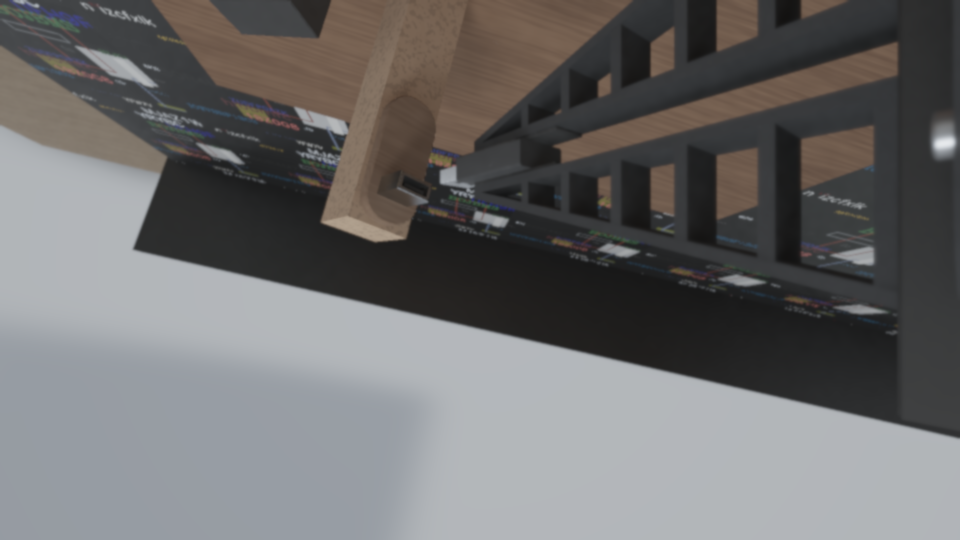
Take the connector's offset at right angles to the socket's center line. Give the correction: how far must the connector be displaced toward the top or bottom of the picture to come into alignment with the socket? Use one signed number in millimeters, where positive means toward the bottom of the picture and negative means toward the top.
-1.3 mm

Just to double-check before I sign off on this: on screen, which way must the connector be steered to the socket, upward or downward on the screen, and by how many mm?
Upward, 1.3 mm

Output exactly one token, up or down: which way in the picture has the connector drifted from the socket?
down

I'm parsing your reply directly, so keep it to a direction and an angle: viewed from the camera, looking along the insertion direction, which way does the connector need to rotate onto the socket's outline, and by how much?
clockwise 16°

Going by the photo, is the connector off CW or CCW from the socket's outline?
It's off 16° CCW.

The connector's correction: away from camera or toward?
Away from the camera.
